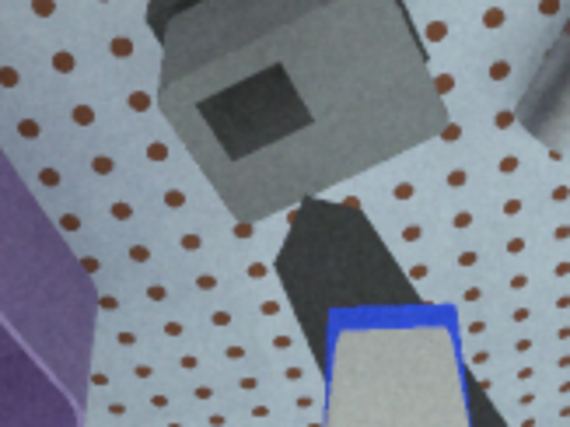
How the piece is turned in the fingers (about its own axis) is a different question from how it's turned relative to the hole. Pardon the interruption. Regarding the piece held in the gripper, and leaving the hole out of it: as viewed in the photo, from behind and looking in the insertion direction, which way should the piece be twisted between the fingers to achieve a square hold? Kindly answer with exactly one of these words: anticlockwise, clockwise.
anticlockwise
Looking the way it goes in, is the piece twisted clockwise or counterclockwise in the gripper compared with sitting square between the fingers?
It's twisted clockwise in the gripper.
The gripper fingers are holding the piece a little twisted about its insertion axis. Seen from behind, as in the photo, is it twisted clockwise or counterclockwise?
Clockwise
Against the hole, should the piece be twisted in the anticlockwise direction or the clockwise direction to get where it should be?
clockwise
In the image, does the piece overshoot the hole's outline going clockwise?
No.
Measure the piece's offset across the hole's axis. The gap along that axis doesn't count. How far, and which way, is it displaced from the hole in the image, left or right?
9 mm right
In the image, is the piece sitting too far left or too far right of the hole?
Right
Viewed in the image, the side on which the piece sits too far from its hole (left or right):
Right
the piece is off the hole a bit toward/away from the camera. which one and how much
away, 14 mm
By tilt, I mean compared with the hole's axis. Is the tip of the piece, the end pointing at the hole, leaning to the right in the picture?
No
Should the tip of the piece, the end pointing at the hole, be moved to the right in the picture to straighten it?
Yes
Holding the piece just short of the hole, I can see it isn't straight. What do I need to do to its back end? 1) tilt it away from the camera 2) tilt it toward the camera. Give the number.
1
